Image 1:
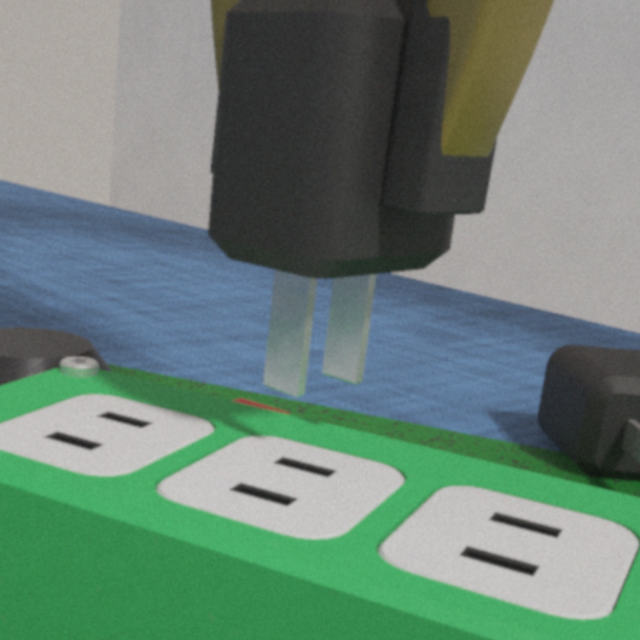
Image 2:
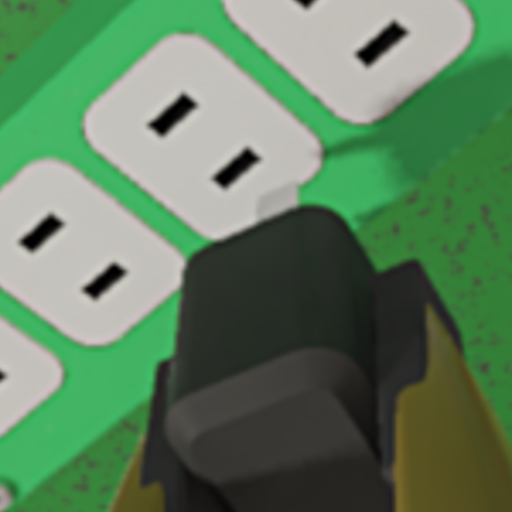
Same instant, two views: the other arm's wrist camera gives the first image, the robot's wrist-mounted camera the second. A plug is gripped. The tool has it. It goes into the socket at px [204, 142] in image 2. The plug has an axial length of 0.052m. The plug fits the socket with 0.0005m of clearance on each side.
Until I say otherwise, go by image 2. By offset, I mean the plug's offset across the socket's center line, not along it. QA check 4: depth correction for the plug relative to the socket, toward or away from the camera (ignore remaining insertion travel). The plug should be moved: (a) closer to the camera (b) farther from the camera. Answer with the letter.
a
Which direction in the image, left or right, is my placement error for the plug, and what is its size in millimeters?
Right, 14 mm
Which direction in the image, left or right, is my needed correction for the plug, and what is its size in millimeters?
Left, 14 mm
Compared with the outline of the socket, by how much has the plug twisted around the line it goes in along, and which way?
Clockwise, 17°.
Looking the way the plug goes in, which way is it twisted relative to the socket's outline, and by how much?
Clockwise, 17°
